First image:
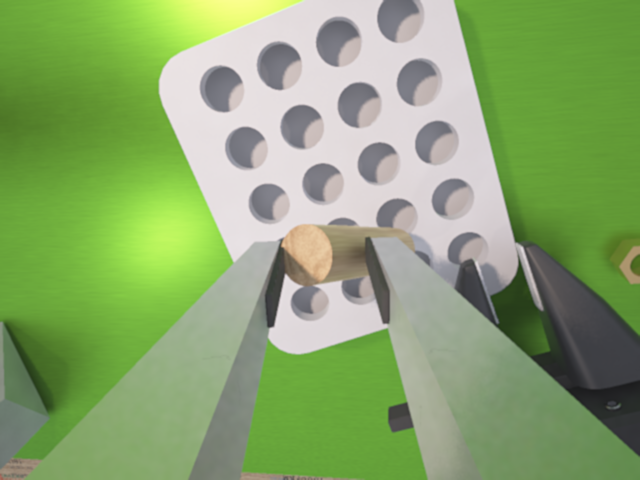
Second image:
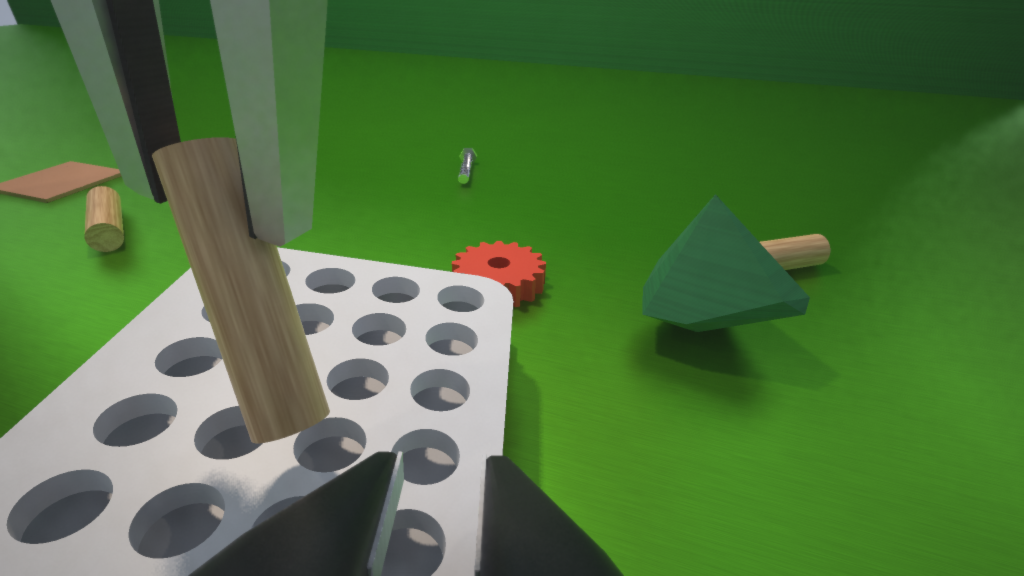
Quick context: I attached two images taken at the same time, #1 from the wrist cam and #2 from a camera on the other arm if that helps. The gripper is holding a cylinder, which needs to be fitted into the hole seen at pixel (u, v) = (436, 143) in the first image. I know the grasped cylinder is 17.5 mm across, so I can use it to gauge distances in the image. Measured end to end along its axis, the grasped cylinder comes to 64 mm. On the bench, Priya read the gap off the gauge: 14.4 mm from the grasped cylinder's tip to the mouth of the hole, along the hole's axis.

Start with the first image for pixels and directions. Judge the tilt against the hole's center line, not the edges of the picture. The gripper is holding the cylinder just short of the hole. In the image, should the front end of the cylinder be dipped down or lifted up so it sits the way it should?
up

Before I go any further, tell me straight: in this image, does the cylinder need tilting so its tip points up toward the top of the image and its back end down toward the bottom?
Yes

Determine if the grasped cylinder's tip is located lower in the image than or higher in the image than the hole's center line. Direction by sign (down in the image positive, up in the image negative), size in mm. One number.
40.9

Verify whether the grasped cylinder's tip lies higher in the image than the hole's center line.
no
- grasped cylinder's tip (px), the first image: [394, 249]
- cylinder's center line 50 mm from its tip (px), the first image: [330, 253]
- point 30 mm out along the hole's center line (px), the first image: [456, 149]
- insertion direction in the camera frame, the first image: [0.02, -0.30, 0.96]
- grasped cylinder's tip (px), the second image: [291, 424]
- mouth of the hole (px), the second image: [440, 389]
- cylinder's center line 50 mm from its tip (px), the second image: [220, 212]
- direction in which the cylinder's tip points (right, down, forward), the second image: [0.26, 0.96, 0.13]
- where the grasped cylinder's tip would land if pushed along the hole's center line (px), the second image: [296, 465]
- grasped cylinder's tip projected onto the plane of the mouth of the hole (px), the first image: [389, 239]
